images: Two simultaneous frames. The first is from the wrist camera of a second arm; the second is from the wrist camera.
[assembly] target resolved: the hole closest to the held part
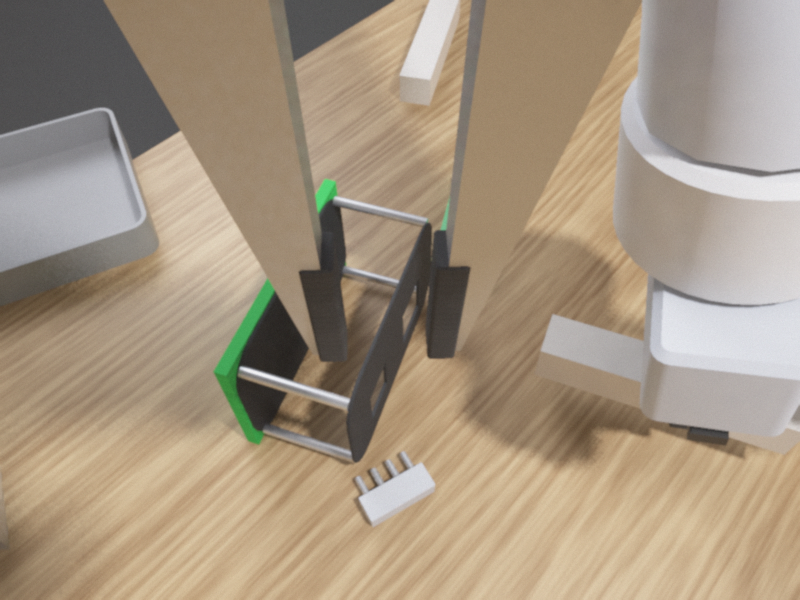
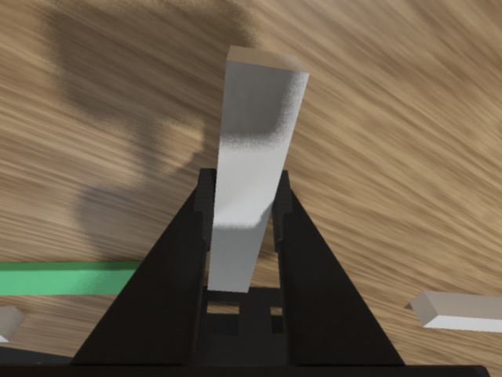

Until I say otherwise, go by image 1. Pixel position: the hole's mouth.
[411, 311]
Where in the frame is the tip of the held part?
[543, 344]
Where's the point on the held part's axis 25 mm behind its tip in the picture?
[595, 360]
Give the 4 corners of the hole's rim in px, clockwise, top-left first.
[419, 278], [418, 306], [403, 343], [403, 316]
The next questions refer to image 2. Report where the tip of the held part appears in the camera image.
[228, 273]
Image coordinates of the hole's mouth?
[222, 317]
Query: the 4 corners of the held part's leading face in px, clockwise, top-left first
[211, 255], [247, 258], [247, 292], [207, 289]
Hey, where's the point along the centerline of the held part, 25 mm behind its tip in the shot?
[233, 246]
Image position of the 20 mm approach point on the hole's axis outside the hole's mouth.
[223, 304]
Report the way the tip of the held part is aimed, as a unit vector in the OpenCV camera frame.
[-0.15, 0.77, 0.62]
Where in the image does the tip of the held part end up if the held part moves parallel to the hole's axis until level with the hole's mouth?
[224, 325]
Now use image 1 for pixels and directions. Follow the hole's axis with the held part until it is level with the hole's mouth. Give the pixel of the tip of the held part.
[409, 308]
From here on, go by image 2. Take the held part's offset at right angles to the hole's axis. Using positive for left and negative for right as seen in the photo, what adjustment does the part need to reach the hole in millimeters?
+2.1 mm
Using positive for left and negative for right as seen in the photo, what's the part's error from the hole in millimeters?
-2.1 mm
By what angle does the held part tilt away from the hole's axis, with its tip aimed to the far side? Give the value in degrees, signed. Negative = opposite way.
1
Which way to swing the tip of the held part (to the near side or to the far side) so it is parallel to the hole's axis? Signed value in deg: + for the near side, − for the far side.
1
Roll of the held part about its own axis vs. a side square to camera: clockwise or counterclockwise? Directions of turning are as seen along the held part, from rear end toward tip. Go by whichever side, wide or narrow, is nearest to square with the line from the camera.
Counterclockwise
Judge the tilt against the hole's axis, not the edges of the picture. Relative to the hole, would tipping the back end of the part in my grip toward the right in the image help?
No
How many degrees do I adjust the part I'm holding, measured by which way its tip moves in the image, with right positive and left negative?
3°
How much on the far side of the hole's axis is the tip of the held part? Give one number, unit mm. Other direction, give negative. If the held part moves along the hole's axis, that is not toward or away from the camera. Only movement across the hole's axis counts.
-5.8
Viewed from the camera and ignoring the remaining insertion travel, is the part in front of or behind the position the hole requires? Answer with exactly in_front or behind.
in_front
